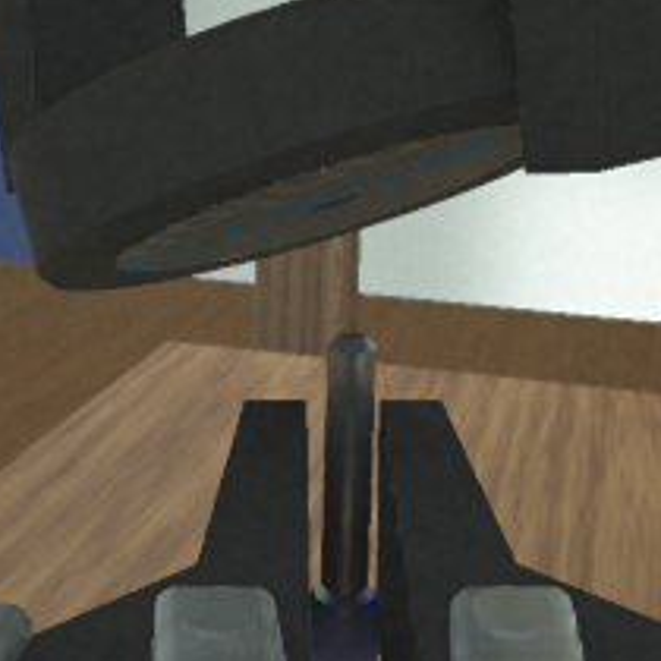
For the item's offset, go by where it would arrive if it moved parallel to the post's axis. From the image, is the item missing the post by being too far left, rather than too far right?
Yes
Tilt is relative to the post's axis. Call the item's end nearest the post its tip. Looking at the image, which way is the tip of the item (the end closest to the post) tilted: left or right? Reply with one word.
right
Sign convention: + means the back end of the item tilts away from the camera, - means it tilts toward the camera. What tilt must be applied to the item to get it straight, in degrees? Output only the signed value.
-19.2
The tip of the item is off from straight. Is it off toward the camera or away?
toward
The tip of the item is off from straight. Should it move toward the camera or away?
away
